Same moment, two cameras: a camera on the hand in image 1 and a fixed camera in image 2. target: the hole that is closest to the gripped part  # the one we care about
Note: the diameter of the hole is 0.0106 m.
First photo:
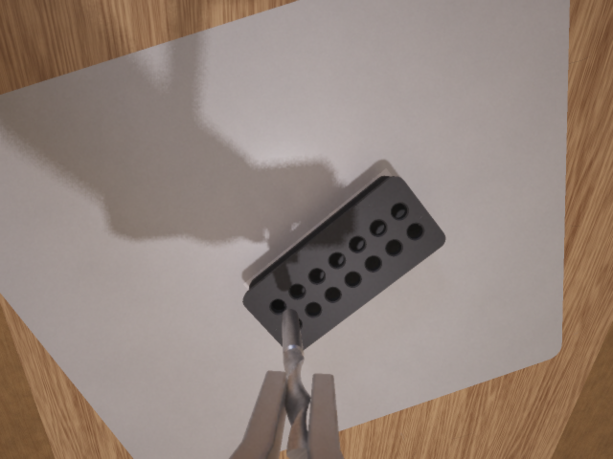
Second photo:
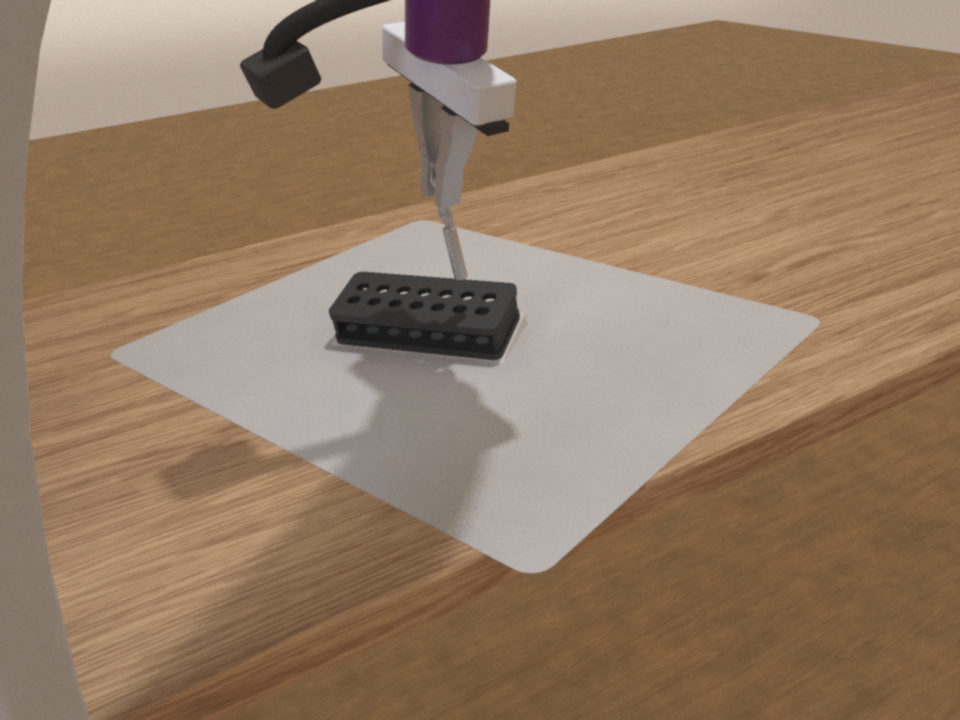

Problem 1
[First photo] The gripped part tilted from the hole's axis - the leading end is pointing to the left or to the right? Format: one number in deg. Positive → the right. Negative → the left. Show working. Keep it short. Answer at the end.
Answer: Leading end at (289, 315)
50 mm back along its center line: (294, 365)
If it were straight, that would be at (284, 368)
The difference has a component of 10.0 px to the right
At about 2.22 px/mm, that's 10.0 / 2.22 = 4.5 mm
Its back end leans asin(4.5 / 50) = 5° that way, so its leading end points to the left
Answer: -5

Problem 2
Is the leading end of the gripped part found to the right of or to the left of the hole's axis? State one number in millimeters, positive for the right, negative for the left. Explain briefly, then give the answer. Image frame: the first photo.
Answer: Leading end at (289, 315), hole at (297, 291)
Gap along the axis ≈ 28.4 mm
Pushed straight in, it lands at (291, 296)
Its miss has a component of 4.8 px to the left
Scale that way ≈ 1.41 px/mm
Offset = 4.8 / 1.41 = 3.4 mm
Answer: -3.4

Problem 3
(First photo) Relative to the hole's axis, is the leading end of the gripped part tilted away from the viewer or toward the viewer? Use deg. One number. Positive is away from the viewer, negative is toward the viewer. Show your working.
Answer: Leading end at (289, 315)
50 mm back along its center line: (294, 365)
If it were straight, that would be at (284, 368)
The difference has a component of 3.7 px toward the viewer
At about 1.98 px/mm, that's 3.7 / 1.98 = 1.9 mm
Its back end leans asin(1.9 / 50) = 2° that way, so its leading end points away from the viewer
Answer: 2

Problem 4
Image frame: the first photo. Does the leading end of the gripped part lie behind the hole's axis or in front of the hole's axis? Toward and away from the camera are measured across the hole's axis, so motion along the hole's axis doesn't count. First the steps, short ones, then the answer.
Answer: The first photo: leading end at (289, 315), hole at (297, 291)
The second photo: leading end at (461, 277), hole at (459, 308)
Let g be the gap along the axis, d the offset away from the first photo's camera, and s the offset to the right in the first photo
s ≈ -3.4 mm
In the first photo it looks 14.8 mm out along the axis: 0.39 g + 0.92 d + 0.02 s = 14.8
In the second photo it looks 22.2 mm out along the axis: 0.82 g + 0.2 d + 0.54 s = 22.2
Solving: g = 28.3 mm, d = 4.2 mm
Answer: Behind
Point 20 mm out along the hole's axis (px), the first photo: (296, 304)
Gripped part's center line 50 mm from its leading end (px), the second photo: (446, 218)
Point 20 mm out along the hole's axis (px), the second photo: (455, 286)
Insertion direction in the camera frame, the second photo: [0.12, 0.77, 0.62]
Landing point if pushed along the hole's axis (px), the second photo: (466, 308)
